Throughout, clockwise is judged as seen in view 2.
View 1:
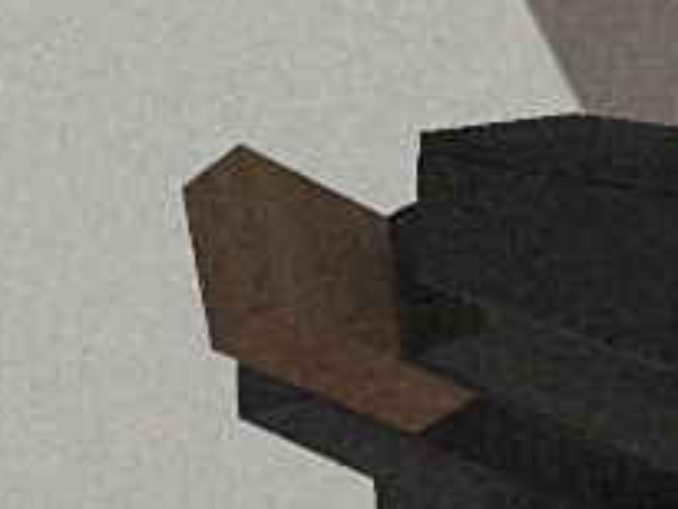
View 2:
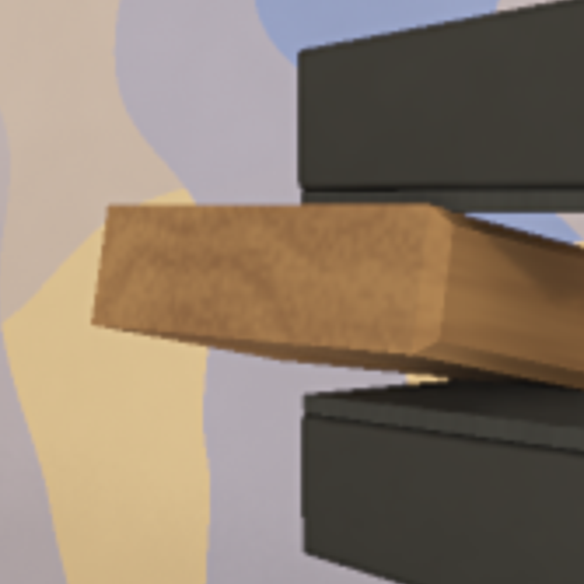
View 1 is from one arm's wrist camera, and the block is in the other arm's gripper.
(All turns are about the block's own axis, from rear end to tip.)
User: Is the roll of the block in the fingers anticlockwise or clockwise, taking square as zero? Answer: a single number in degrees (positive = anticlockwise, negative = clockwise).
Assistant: -11
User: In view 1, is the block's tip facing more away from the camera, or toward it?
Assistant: Toward
